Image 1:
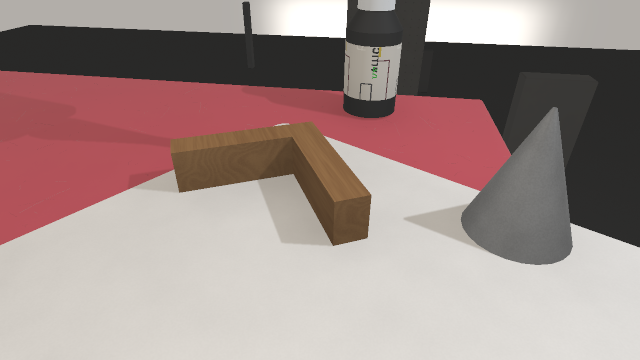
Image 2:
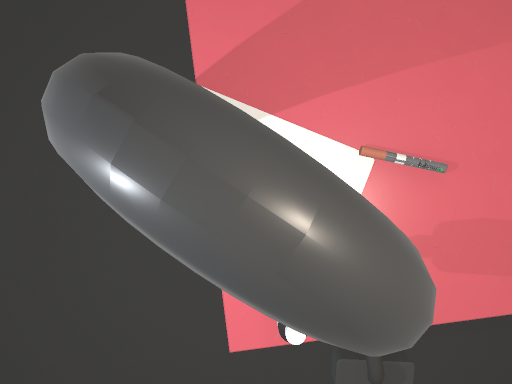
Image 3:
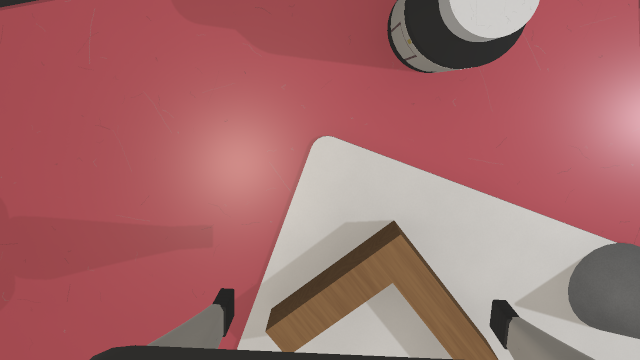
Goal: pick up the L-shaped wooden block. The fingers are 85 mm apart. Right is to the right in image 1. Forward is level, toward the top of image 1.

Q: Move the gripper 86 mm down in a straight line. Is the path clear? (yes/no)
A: yes
